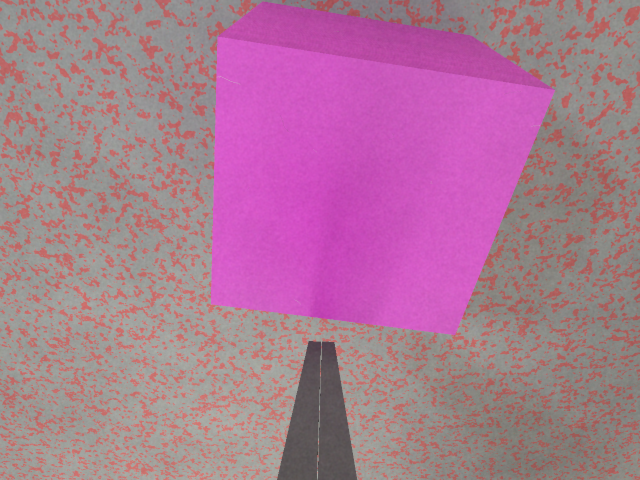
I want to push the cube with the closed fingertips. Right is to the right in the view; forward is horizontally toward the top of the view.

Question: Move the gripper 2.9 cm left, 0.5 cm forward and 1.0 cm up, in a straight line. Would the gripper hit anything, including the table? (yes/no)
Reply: no

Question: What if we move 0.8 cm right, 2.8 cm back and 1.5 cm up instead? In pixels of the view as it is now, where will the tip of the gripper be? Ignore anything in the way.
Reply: (345, 457)

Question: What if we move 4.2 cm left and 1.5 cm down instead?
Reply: (199, 325)
